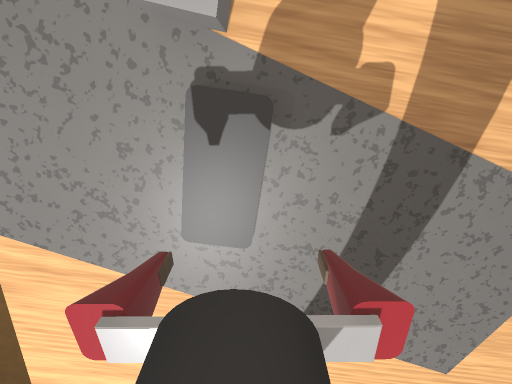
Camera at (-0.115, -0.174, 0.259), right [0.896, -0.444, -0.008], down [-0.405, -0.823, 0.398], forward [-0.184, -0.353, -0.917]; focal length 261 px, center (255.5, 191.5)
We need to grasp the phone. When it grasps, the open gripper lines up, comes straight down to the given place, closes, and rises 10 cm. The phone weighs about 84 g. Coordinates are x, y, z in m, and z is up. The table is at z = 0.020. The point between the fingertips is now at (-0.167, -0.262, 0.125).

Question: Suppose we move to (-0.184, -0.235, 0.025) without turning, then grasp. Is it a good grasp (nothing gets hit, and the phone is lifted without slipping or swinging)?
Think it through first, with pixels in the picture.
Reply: Open fingertips: (174, 177) and (269, 175)
Their height above the table: 0.005 m
Way in: clear.
The fingers overlap it by 0.004 m from their tips.
Width at the pads: 0.075 m
Once gripped, the pads press on it about 10° from head-on.
Weight: about 84 g
Center of mass: (223, 175), 0.001 m horizontally from the middle of where it's gripped
The pads can hold that.
Answer: Yes
